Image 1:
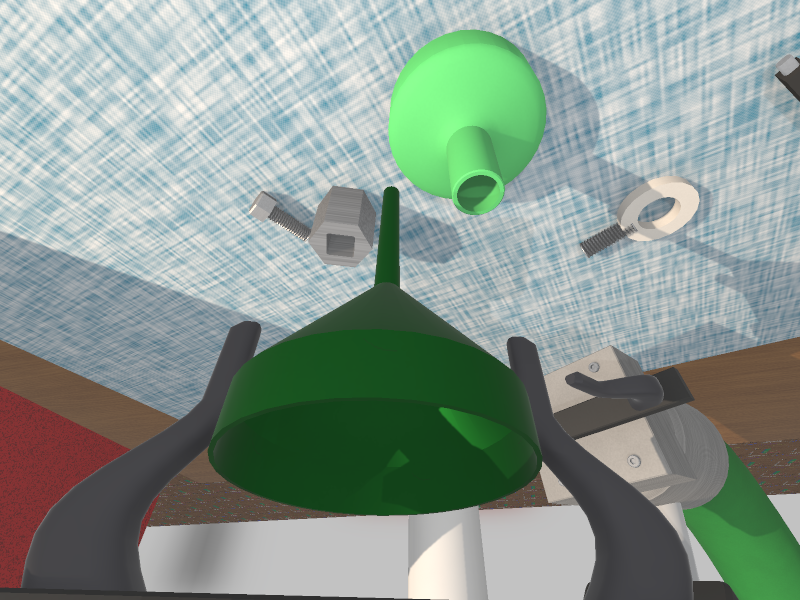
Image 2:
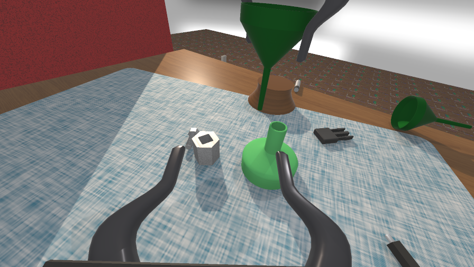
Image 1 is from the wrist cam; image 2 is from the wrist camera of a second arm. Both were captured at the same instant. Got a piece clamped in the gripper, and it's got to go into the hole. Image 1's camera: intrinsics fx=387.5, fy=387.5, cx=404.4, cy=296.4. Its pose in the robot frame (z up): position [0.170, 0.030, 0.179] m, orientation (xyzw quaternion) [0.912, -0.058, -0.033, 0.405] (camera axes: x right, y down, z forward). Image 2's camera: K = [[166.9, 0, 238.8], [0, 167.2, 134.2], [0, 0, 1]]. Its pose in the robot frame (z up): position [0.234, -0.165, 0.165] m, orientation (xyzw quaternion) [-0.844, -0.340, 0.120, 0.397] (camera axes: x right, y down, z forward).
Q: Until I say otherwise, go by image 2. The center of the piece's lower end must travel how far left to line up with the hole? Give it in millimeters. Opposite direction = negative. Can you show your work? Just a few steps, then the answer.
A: Leading end at (259, 109), hole at (278, 126)
Gap along the axis ≈ 3.5 mm
Pushed straight in, it lands at (259, 111)
Its miss has a component of 21.8 px left
Scale that way ≈ 1.02 px/mm
Offset = 21.8 / 1.02 = 21.4 mm
Answer: -21.4

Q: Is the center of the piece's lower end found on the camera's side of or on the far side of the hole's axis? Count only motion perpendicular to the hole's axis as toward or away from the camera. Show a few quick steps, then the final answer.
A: Image 2: leading end at (259, 109), hole at (278, 126)
Image 1: leading end at (391, 193), hole at (478, 194)
Let g be the gap along the axis, d the offset away from image 2's camera, and s the offset to the right in image 2
s ≈ -21.5 mm
In image 2 it looks 12.3 mm out along the axis: 0.81 g + 0.58 d + 0.05 s = 12.3
In image 1 it looks -6.9 mm out along the axis: 0.56 g - 0.79 d - 0.25 s = -6.9
Solving: g = 3.6 mm, d = 18.1 mm
Answer: Far side

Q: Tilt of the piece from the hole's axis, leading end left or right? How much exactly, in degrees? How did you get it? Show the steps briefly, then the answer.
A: Leading end at (259, 109)
50 mm back along its center line: (269, 58)
If it were straight, that would be at (268, 58)
The difference has a component of 0.7 px right
At about 1.2 px/mm, that's 0.7 / 1.2 = 0.6 mm
Its tail end leans asin(0.6 / 50) = 1° that way, so its leading end points left
Answer: Left, 1°
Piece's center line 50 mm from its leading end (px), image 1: (385, 316)
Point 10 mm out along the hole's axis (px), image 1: (482, 212)
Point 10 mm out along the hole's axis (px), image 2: (280, 117)
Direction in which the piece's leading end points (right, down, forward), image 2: [-0.08, 0.75, 0.66]
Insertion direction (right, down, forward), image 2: [-0.07, 0.75, 0.66]
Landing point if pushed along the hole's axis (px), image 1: (391, 187)
